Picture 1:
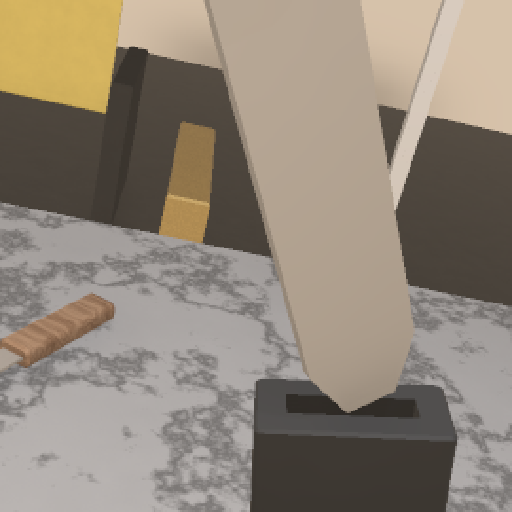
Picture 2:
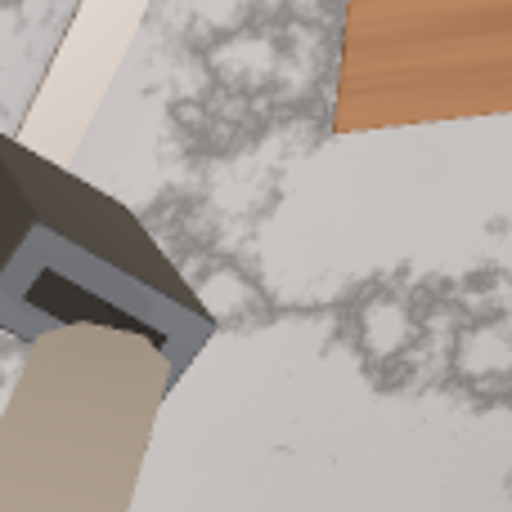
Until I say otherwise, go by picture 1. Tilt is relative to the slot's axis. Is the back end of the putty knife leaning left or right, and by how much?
Left, 13°
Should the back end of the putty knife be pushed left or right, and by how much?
Right, 13°
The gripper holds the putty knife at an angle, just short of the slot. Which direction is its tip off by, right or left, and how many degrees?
Right, 13 degrees
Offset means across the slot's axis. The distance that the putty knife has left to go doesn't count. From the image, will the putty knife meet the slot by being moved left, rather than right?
Yes
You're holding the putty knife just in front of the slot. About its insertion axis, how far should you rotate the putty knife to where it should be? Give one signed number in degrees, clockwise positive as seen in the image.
+22°
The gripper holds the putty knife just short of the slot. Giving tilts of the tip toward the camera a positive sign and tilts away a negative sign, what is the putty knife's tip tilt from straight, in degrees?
-13°
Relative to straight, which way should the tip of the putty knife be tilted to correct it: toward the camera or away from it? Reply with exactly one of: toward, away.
toward
